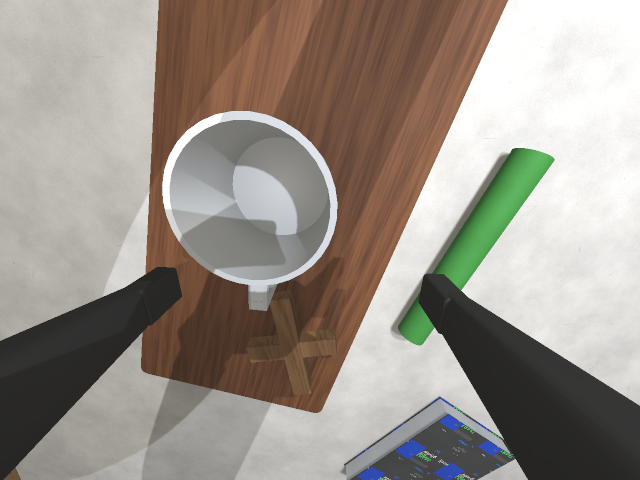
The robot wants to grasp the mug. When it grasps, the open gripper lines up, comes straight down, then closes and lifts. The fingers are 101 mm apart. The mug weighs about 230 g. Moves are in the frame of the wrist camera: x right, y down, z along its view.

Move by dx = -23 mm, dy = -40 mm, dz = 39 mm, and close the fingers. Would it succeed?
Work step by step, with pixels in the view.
Open fingertips: (181, 203) and (351, 206)
Their height above the table: 64 mm
Way in: clear.
The fingers overlap it by 21 mm from their tips.
Width at the pads: 86 mm
Once gripped, the pads press on it head-on.
Weight: about 230 g
Center of mass: (272, 203), 5 mm horizontally from the middle of where it's gripped
The pads can hold that.
Answer: Yes
